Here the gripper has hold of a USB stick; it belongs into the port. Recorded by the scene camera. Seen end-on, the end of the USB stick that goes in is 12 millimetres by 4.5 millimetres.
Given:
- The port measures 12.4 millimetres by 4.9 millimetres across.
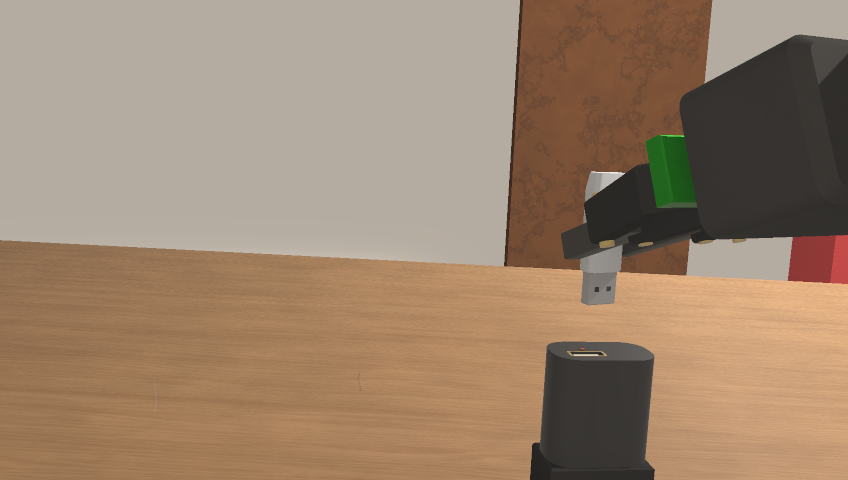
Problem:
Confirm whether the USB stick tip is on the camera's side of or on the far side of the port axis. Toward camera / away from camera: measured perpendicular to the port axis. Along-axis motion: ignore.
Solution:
Camera's side
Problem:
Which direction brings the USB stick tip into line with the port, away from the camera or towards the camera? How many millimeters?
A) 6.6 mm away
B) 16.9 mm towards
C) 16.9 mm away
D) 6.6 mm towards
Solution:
A
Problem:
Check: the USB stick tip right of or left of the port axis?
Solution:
Right
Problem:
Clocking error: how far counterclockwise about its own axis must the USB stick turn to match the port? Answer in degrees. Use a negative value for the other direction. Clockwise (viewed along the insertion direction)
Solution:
-18
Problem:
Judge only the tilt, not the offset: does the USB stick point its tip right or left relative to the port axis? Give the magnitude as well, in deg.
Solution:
0°
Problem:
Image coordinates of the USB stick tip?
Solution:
(597, 303)
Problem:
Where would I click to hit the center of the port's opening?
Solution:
(586, 353)
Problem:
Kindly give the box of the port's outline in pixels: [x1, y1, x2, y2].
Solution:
[569, 351, 604, 355]
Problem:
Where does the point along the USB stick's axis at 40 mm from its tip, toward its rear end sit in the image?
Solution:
(606, 193)
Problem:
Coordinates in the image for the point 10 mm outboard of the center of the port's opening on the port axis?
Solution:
(588, 327)
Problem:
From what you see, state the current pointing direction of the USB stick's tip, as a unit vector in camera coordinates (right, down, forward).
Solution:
[-0.04, 0.99, 0.15]
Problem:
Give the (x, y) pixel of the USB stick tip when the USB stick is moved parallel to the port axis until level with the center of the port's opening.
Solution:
(593, 359)
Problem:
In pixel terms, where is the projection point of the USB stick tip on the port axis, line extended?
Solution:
(591, 298)
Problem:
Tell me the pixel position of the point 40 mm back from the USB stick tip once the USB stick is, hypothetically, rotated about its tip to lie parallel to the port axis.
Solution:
(606, 193)
